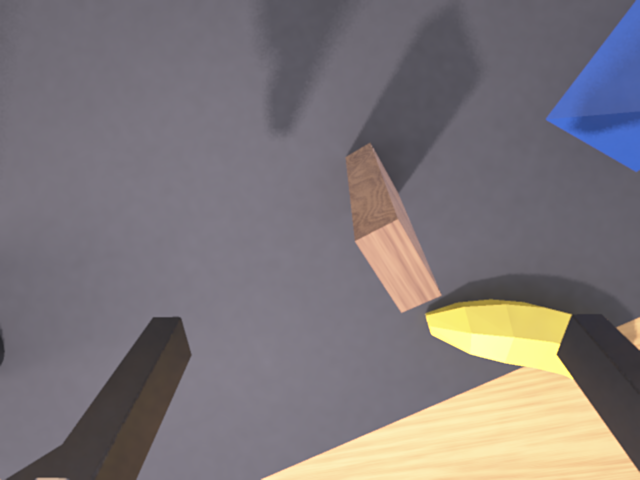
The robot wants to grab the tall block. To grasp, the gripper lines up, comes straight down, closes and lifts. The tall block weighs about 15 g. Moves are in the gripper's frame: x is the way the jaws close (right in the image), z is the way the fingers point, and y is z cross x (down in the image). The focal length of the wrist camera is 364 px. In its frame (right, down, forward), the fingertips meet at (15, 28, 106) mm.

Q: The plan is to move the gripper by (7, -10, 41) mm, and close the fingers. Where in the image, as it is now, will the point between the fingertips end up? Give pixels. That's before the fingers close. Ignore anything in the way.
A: (380, 238)

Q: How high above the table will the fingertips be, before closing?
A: 36 mm

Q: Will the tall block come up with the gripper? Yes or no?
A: Yes
